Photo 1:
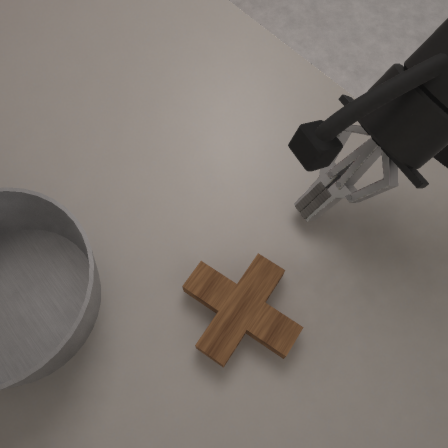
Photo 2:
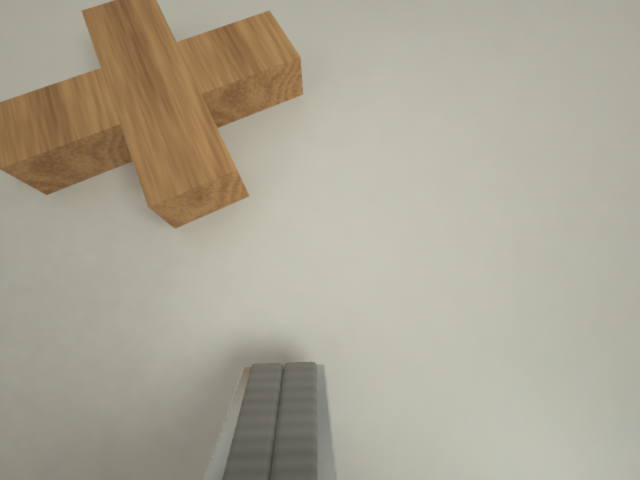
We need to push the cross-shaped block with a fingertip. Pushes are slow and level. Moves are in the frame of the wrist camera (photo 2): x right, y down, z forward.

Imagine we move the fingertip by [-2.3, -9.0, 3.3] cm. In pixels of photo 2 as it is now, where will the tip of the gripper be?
[235, 109]

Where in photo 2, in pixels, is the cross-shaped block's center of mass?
[162, 99]

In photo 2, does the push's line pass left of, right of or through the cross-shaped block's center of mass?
Right of it

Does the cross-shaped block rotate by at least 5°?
Yes
